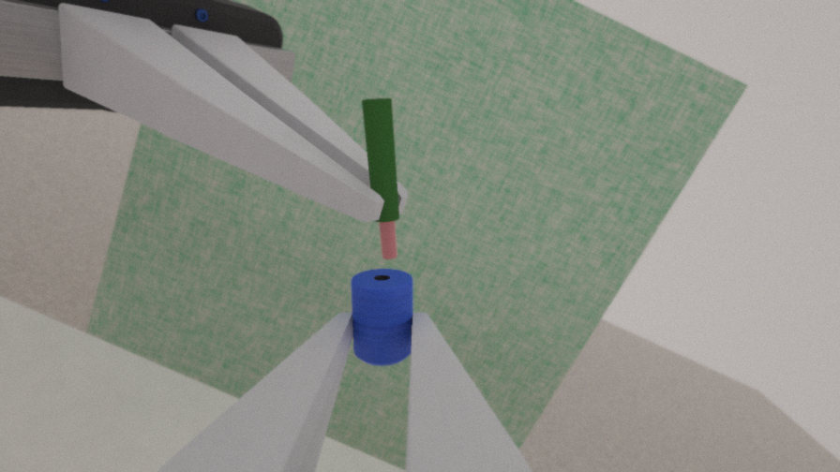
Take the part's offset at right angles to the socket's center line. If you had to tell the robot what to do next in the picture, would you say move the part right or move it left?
I'd say move it left.

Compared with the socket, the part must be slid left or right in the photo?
Left

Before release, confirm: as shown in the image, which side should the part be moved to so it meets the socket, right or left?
Left

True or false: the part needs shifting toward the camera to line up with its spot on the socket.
False

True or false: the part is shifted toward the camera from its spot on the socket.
True

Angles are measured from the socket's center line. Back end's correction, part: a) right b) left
a

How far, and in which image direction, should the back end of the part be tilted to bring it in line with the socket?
3.6° to the right
